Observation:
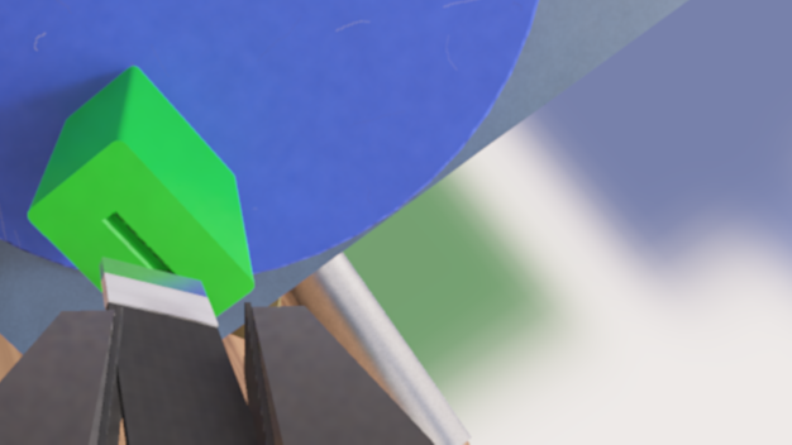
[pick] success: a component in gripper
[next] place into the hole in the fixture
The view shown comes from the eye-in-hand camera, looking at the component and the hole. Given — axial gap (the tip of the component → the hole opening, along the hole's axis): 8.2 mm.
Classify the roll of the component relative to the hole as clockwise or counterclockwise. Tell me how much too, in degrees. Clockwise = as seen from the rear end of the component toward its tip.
Counterclockwise, 29.9°
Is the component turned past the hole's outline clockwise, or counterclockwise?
counterclockwise
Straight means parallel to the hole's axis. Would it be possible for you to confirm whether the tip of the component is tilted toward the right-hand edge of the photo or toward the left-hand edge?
It is tilted toward the left-hand edge.
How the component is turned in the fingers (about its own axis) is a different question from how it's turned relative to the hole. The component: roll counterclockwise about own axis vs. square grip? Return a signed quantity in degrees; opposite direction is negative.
-20.6
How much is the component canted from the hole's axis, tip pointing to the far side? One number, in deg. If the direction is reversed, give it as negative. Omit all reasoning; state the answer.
3.1
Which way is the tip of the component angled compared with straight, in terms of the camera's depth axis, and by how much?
Away from the camera, 3.1°
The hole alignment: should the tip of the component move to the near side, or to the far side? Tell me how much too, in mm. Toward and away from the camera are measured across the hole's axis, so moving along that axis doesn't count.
Far side, 1.5 mm
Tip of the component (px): (150, 273)
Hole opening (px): (143, 251)
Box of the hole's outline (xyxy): [104, 212, 180, 288]
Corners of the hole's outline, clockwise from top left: (104, 220), (114, 212), (180, 280), (170, 288)
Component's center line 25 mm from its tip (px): (186, 406)
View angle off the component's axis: 28.1°
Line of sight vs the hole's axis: 28.3°
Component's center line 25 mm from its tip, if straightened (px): (141, 418)
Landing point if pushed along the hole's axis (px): (152, 240)
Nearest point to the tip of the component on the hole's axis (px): (140, 284)
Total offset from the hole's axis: 1.9 mm
